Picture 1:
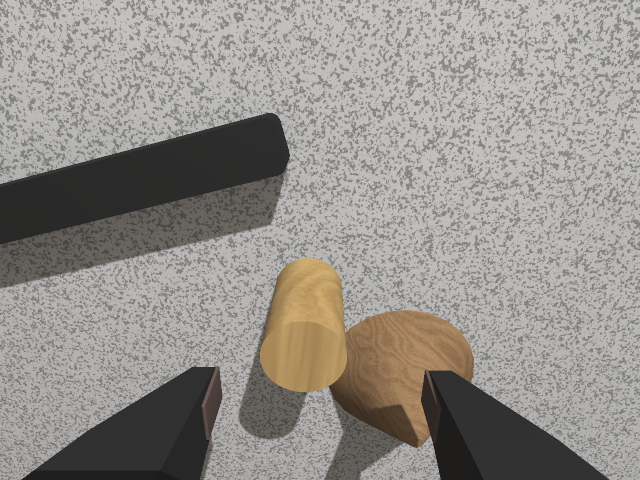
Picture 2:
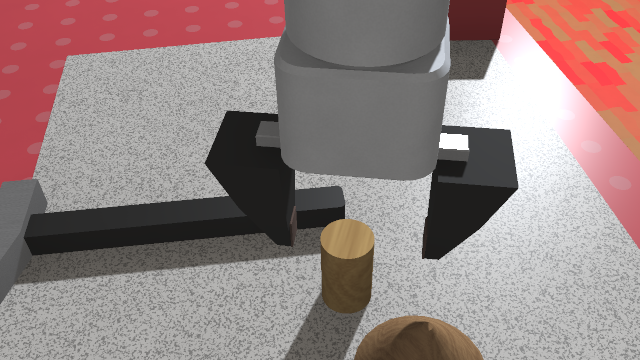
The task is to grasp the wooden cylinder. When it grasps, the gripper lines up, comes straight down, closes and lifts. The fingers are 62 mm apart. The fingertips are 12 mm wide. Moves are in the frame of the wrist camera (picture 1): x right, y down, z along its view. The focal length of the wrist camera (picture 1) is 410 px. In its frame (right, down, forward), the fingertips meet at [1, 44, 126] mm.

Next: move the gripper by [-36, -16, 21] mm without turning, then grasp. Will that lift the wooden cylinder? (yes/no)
no
